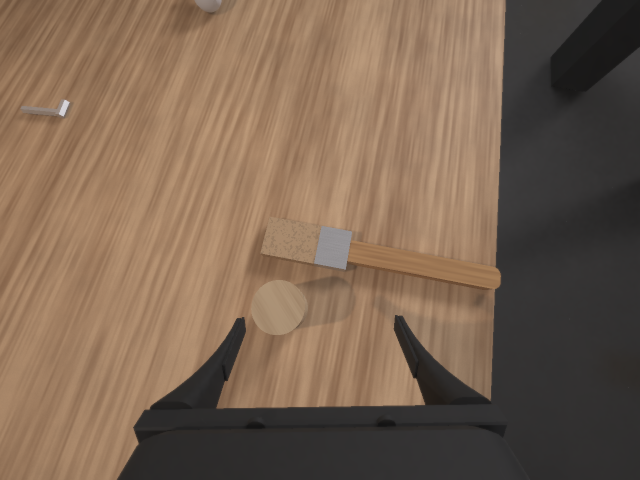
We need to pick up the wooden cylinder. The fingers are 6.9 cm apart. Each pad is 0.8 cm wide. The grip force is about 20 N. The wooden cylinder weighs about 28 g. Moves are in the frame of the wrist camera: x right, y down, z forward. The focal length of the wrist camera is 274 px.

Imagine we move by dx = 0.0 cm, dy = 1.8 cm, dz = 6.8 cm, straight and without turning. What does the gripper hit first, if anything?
The wooden cylinder

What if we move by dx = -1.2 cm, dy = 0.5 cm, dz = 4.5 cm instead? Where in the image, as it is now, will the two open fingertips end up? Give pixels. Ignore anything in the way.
[246, 310] and [355, 308]
